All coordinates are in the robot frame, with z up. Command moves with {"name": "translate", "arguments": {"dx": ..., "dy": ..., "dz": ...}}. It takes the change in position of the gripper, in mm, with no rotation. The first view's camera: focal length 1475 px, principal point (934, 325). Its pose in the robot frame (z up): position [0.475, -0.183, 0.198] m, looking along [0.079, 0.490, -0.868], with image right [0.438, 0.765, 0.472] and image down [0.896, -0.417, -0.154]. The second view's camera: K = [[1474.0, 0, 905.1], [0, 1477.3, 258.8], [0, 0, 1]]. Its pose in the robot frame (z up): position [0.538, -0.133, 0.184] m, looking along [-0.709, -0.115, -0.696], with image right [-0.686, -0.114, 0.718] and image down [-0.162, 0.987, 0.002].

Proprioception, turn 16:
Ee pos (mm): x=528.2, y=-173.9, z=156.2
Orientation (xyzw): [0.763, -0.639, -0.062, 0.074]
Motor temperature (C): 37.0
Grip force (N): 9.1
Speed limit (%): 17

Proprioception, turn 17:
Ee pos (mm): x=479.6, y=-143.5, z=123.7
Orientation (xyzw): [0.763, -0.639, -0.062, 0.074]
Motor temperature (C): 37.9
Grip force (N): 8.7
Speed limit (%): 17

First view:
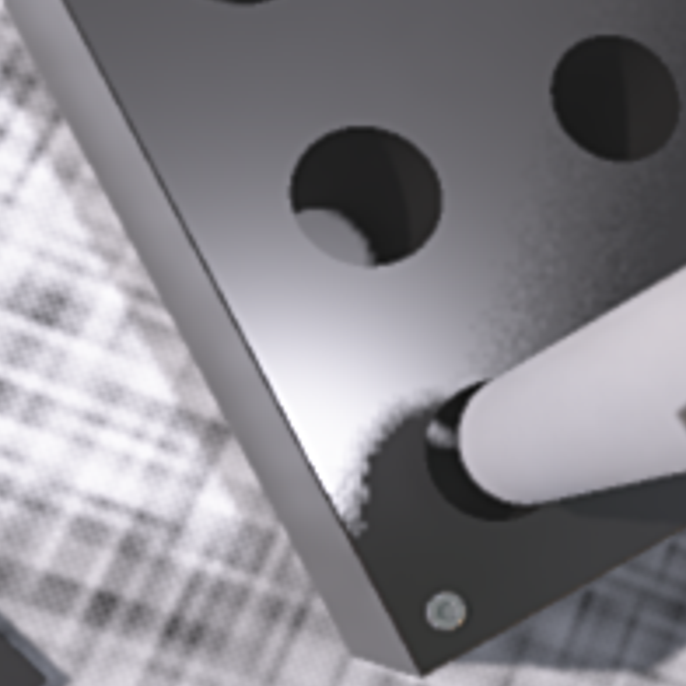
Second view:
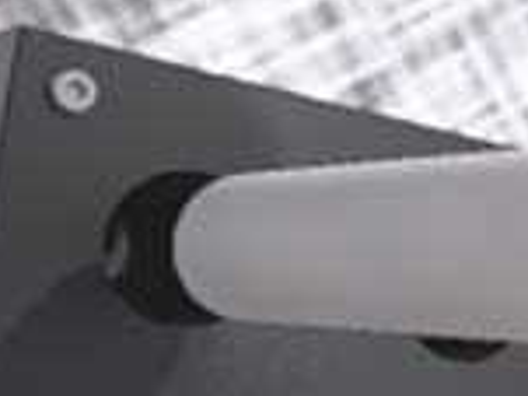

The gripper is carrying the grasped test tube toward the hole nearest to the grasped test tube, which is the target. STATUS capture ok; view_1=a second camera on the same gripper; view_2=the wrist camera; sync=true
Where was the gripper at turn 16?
x=528.2, y=-173.9, z=156.2

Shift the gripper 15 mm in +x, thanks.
{"name": "translate", "arguments": {"dx": 15.0, "dy": 0.0, "dz": 0.0}}
